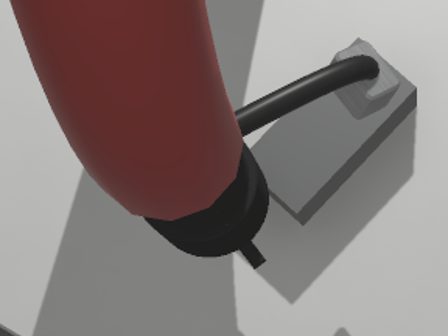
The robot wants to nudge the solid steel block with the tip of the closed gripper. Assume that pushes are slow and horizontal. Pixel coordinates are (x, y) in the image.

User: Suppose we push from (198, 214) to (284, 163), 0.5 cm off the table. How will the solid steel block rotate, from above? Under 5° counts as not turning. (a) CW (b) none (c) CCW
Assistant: b

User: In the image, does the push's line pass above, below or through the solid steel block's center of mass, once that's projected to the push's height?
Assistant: Through it

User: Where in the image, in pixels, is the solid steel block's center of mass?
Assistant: (330, 132)

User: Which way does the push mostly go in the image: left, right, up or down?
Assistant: right
